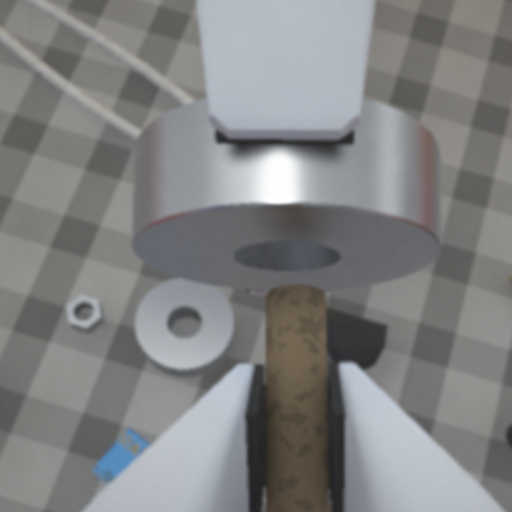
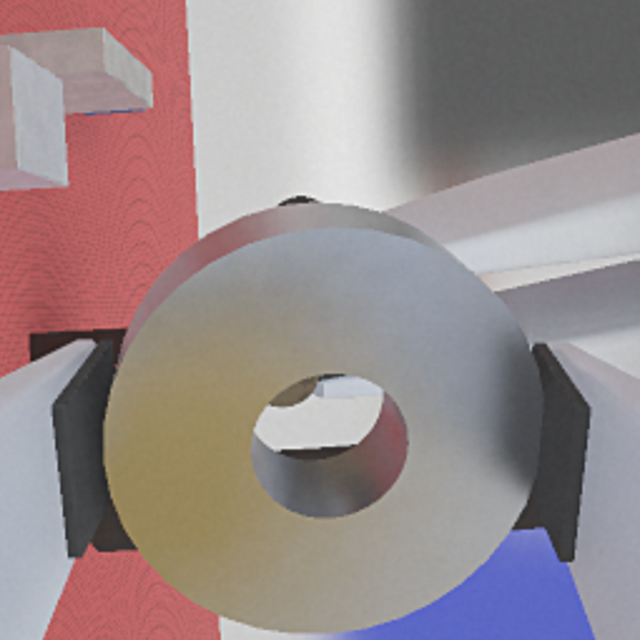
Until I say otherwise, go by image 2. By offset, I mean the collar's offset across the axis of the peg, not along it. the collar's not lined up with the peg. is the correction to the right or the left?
to the left

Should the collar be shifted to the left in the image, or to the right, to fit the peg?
It should be shifted to the left.

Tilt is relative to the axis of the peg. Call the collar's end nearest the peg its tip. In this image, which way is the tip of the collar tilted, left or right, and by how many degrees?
Left, 8 degrees

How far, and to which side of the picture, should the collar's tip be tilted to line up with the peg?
8° to the right

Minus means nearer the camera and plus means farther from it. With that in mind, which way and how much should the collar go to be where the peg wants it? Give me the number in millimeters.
-1 mm

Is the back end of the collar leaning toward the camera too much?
Yes
